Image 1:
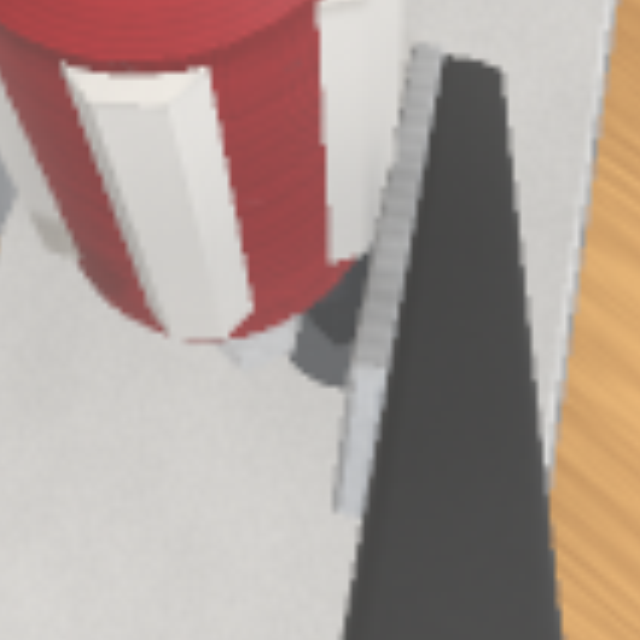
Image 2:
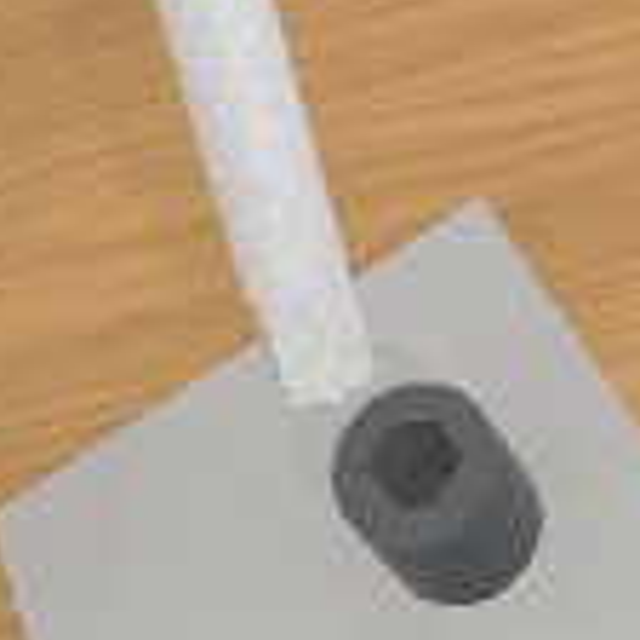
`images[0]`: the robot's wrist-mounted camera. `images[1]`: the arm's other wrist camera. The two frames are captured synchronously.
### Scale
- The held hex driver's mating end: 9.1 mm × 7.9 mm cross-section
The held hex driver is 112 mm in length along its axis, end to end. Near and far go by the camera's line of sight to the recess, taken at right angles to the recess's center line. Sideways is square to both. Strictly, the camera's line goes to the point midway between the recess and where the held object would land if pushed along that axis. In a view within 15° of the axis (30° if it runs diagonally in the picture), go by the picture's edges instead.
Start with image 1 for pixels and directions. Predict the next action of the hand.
Tilt the held hex driver's back end 11° down in the image and 25° away from the camera, pivoting on its tip. Turn it 4° clockwise, as seen from its back end. Shift the held hex driver 1 mm toward the camera. Then slide it straight in.
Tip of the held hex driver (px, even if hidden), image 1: x=255, y=316
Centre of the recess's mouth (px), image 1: x=345, y=293
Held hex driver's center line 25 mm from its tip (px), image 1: x=242, y=247
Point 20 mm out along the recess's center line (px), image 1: x=258, y=318
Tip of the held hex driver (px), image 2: x=325, y=381
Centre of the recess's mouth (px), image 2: x=413, y=463
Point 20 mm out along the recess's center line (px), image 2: x=325, y=354
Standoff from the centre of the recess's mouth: 17 mm
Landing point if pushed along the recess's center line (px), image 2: x=401, y=475
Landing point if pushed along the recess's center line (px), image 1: x=331, y=294

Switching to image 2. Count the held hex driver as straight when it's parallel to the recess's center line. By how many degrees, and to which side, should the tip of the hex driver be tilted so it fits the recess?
20° to the right

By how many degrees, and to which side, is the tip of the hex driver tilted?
20° to the left

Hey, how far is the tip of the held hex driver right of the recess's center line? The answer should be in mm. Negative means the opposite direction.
-1
